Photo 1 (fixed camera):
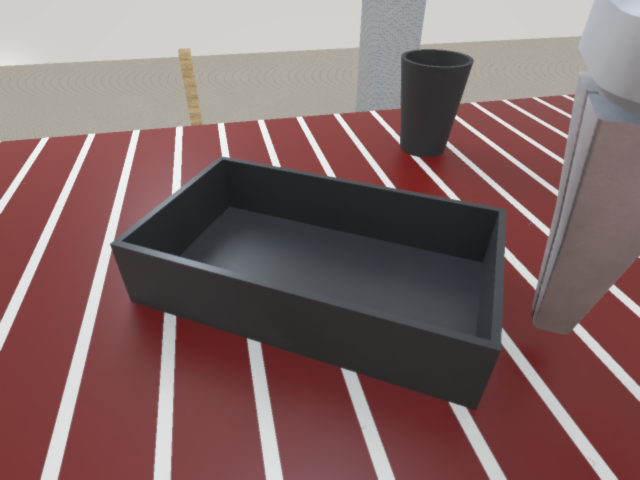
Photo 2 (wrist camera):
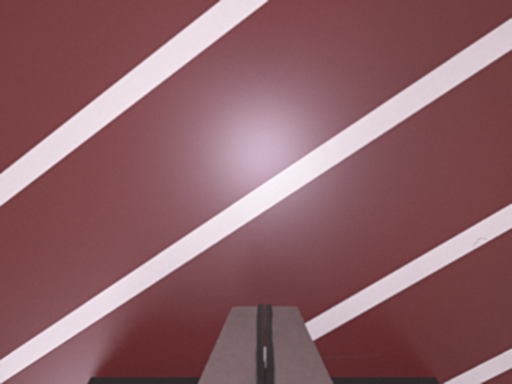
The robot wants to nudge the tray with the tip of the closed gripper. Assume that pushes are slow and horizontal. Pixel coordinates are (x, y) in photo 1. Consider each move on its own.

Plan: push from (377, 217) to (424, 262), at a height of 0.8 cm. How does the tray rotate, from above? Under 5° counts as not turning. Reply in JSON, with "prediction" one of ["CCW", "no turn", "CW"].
{"prediction": "CW"}

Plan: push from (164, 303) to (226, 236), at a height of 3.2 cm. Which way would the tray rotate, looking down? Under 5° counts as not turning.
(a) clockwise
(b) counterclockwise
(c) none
a

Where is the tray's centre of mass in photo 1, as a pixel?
(320, 264)

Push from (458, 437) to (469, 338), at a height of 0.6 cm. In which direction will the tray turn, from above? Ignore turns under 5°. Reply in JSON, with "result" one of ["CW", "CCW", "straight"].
{"result": "CCW"}

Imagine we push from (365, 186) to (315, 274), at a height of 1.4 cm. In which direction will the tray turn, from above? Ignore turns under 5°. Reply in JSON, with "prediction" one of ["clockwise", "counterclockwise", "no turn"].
{"prediction": "no turn"}

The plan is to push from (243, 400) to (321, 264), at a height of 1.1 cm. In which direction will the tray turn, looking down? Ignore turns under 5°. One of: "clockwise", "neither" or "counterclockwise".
neither

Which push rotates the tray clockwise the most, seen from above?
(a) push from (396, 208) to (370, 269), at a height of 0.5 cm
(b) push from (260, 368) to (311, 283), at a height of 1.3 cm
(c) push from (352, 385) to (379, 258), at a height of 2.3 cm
(a)

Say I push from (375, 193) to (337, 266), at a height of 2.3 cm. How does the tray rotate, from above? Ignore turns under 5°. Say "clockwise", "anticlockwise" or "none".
clockwise

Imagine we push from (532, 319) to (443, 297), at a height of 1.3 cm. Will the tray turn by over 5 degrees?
No.

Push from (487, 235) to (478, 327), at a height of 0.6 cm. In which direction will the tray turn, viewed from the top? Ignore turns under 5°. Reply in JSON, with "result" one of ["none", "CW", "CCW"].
{"result": "CW"}
